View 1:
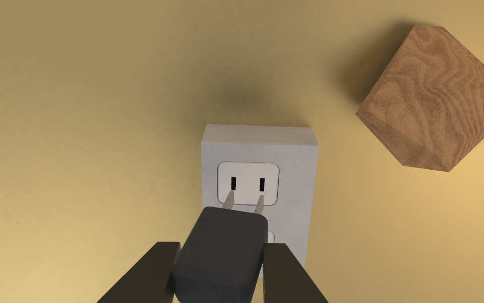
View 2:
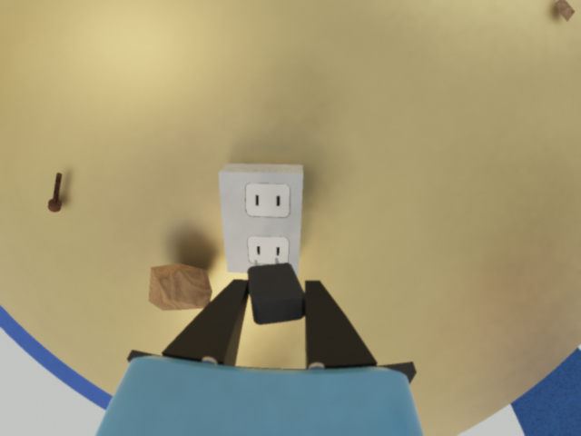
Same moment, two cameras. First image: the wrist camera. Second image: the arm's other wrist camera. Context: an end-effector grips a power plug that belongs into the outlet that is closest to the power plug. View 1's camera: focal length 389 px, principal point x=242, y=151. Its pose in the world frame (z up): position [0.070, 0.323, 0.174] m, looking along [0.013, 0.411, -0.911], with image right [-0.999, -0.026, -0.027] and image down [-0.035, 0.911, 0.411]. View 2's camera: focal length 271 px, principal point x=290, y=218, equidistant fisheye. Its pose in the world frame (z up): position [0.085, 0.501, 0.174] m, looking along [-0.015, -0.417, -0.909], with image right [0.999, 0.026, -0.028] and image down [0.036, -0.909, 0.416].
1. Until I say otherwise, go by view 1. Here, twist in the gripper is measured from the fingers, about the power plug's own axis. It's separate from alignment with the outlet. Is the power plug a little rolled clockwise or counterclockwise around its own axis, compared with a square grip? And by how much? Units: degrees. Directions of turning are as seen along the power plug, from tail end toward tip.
Counterclockwise, 0.8 degrees
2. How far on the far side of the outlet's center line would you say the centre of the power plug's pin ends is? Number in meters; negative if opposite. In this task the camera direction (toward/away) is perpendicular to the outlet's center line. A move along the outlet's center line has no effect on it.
-0.001
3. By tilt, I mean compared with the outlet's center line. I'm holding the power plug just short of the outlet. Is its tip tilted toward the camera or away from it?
Toward the camera.
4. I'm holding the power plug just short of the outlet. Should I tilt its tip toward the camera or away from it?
Away from the camera.
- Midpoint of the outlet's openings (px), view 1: x=247, y=184
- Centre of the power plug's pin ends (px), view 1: x=247, y=198
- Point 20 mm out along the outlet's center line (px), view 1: x=247, y=208
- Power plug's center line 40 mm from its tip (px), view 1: x=217, y=271
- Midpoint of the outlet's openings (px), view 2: x=268, y=250
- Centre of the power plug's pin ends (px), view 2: x=266, y=263
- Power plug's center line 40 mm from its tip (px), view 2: x=276, y=299
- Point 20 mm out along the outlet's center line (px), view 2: x=264, y=268
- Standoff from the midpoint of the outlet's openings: 0.013 m
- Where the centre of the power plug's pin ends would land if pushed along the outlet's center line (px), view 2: x=268, y=251
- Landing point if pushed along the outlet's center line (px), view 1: x=247, y=182
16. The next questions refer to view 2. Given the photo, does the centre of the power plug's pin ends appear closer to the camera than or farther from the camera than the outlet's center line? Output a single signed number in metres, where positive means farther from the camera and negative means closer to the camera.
+0.001
